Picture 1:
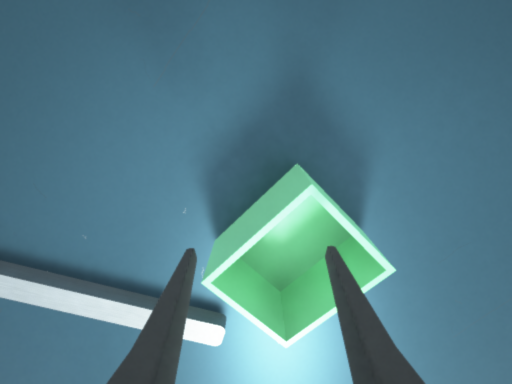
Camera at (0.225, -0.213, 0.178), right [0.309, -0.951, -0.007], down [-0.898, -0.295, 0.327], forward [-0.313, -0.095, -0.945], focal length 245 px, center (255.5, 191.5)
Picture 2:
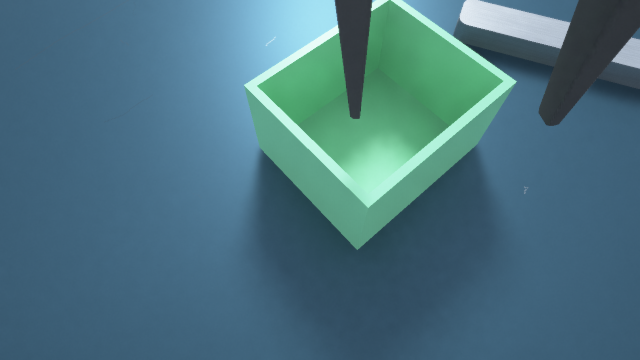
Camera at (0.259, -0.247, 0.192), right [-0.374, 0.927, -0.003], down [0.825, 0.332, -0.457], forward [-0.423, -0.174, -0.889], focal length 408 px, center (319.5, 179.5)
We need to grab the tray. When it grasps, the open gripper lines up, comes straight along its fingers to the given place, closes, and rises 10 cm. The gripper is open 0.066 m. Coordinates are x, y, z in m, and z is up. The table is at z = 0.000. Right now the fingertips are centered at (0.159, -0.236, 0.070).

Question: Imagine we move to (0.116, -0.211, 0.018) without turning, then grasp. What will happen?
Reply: It's held firmly, and lifts cleanly.

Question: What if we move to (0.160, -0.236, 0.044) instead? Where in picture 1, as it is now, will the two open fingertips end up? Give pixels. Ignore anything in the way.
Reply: (206, 226) and (315, 224)

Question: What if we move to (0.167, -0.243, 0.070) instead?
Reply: (212, 244) and (344, 241)

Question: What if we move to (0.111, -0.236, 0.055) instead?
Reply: (183, 302) and (289, 300)
